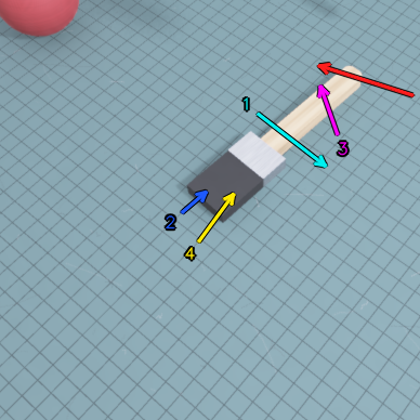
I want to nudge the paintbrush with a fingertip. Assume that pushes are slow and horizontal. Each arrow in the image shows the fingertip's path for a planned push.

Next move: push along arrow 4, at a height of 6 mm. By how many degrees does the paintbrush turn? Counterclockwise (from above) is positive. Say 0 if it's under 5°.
0
